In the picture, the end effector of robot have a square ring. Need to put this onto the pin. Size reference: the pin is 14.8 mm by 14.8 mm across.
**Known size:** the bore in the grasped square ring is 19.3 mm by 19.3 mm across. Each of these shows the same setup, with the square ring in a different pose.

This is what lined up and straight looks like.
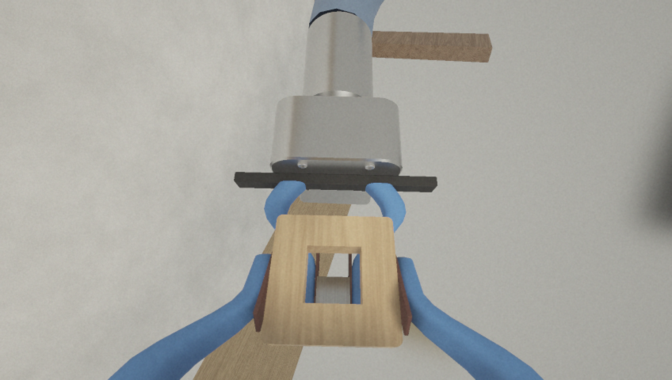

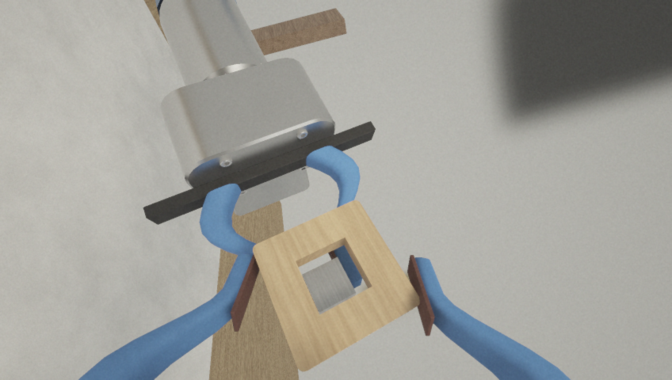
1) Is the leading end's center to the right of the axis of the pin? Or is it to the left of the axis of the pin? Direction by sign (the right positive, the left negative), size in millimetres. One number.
1.6

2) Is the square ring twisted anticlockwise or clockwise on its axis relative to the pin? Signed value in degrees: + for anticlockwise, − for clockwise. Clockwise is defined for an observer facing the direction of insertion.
0.0

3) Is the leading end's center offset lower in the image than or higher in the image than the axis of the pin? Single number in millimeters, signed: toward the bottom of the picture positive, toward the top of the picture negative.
-1.1

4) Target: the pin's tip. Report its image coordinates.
(328, 283)

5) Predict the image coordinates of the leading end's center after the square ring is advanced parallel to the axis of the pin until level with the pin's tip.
(333, 280)

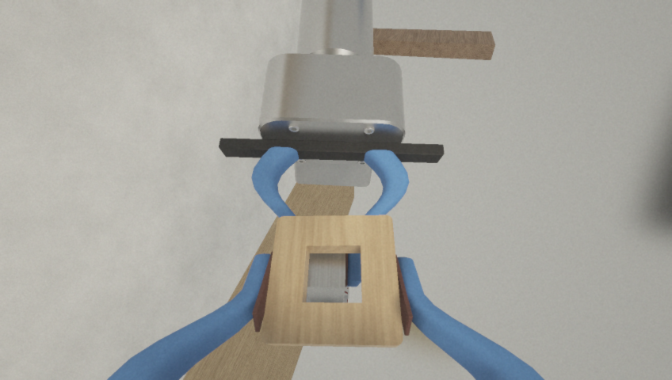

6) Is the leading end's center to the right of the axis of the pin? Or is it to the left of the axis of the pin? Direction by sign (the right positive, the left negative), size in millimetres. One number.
3.1

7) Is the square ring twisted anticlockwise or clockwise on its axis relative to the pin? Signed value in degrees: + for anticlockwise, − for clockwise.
0.4

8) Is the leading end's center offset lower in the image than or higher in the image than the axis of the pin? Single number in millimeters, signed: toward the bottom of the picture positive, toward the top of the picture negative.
5.5

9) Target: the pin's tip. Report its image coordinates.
(326, 267)

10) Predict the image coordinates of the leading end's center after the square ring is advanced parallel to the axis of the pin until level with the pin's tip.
(334, 282)

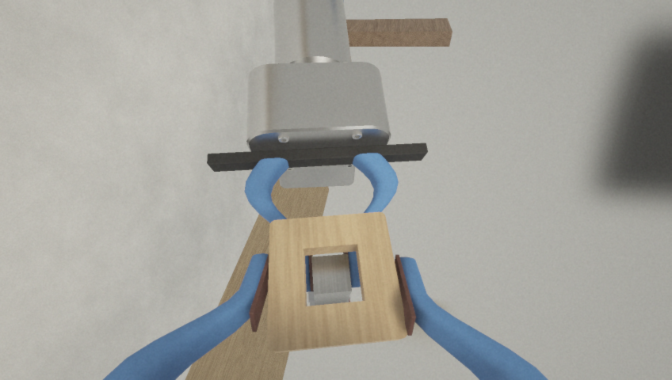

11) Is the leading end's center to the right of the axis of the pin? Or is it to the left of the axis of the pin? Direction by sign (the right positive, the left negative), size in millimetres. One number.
0.3

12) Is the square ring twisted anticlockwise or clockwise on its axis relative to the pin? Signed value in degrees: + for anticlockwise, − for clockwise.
-0.2

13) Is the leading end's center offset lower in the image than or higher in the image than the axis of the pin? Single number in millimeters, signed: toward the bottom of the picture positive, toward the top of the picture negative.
4.5

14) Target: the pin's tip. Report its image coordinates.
(331, 273)

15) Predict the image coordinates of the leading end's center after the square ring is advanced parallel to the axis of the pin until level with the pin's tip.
(331, 285)

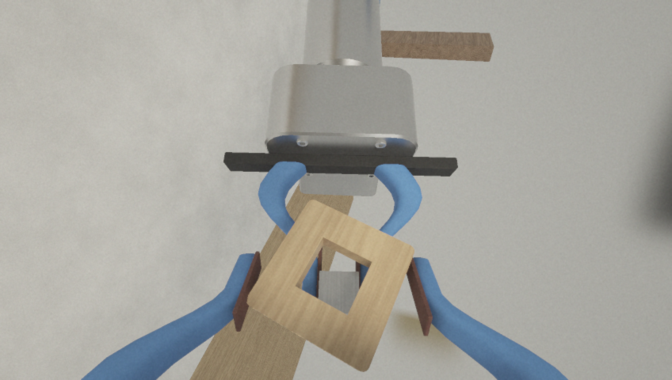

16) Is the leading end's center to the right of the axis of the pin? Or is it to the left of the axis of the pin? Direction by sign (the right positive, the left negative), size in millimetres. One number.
-1.8

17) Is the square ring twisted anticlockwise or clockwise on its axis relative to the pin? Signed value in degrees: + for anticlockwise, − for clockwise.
-26.1

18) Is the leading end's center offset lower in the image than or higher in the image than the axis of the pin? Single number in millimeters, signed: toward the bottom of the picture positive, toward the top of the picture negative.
-3.6

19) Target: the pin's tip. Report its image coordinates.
(338, 291)

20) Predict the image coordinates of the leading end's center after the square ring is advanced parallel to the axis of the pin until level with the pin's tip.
(334, 281)

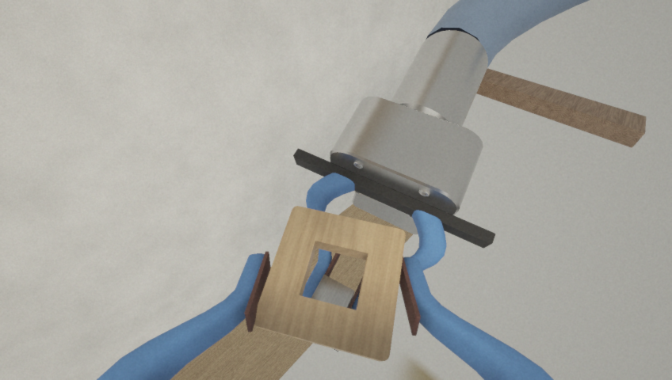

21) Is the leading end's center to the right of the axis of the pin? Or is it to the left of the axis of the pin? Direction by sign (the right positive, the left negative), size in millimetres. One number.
1.2

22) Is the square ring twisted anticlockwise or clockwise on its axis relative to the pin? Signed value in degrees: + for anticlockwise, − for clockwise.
14.1

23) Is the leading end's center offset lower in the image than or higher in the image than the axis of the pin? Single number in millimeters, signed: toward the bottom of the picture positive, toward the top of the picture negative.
-2.2

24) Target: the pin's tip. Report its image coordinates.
(331, 298)

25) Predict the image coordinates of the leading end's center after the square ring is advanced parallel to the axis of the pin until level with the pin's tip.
(333, 292)
